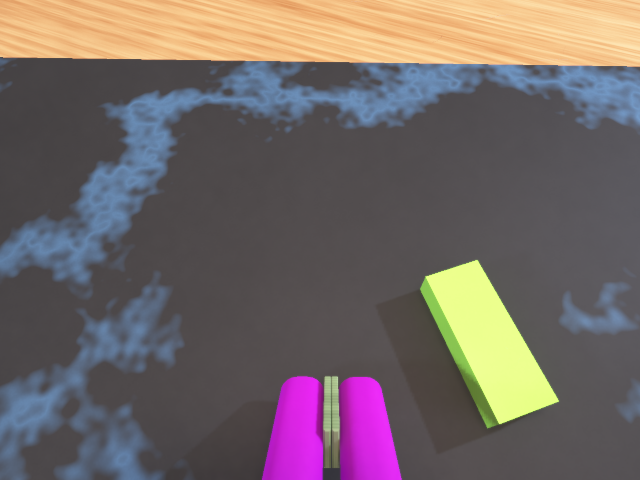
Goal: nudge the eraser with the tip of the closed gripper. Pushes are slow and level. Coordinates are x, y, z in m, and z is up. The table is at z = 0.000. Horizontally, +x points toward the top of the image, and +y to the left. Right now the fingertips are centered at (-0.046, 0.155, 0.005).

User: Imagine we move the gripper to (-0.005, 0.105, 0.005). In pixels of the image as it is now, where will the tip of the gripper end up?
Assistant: (465, 272)

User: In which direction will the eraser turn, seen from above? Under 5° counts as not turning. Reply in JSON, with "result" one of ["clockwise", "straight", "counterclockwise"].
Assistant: {"result": "clockwise"}

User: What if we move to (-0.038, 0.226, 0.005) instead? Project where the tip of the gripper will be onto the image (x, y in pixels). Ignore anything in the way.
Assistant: (114, 367)
